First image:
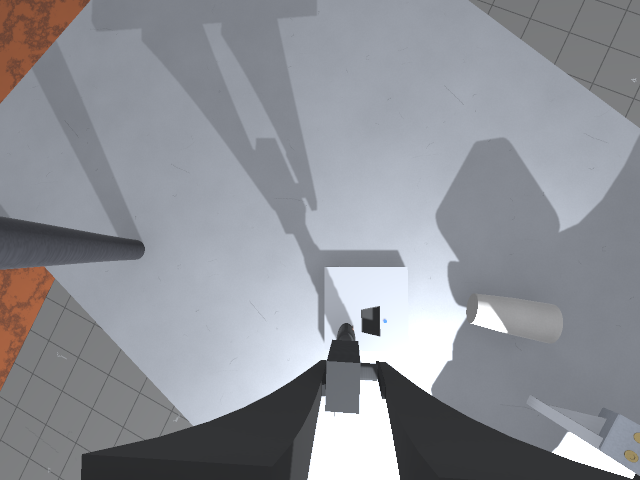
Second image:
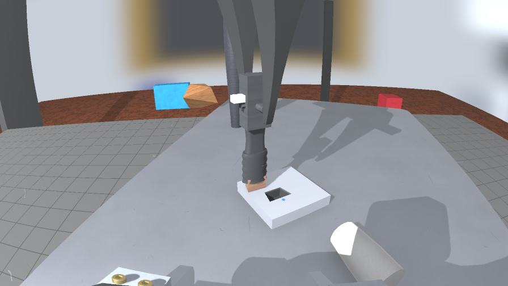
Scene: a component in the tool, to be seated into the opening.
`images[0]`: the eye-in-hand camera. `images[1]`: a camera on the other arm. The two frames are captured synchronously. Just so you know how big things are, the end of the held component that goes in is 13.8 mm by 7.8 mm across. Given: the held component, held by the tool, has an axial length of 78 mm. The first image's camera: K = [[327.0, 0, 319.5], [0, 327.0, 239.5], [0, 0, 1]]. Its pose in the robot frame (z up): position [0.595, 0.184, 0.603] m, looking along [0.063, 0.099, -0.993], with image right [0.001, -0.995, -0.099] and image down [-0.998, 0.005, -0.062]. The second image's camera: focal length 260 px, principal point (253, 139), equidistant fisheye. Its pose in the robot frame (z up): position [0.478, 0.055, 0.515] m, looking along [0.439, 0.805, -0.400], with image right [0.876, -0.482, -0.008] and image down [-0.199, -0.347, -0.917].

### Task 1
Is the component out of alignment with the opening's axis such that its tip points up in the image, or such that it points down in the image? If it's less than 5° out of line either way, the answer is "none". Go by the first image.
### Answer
none
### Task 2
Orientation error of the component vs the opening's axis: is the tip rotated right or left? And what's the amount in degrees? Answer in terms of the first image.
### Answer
0°
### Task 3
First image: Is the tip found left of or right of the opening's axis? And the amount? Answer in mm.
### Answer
left, 14.0 mm
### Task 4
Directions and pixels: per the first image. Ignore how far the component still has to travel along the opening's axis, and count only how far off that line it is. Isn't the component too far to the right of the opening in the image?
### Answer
No
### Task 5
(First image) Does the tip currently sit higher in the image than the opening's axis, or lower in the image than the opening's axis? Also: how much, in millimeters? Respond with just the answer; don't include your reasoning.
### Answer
lower, 9.4 mm
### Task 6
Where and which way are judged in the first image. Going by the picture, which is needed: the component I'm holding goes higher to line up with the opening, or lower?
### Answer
higher
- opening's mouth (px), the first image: (370, 320)
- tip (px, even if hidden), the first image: (346, 337)
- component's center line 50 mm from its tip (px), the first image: (344, 362)
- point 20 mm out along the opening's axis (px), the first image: (372, 328)
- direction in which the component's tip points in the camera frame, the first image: [0.09, 0.08, 0.99]
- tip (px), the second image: (254, 187)
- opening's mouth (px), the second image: (276, 193)
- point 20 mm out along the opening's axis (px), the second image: (277, 168)
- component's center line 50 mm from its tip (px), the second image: (255, 119)
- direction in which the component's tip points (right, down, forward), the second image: [-0.01, 0.92, 0.40]
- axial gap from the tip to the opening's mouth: 0.3 mm
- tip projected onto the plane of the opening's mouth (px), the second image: (254, 187)
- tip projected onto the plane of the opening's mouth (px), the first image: (346, 337)
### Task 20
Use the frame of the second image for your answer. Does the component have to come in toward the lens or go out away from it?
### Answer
in
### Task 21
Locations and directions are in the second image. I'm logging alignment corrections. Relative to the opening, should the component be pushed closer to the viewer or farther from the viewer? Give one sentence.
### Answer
It should be pushed closer to the viewer.
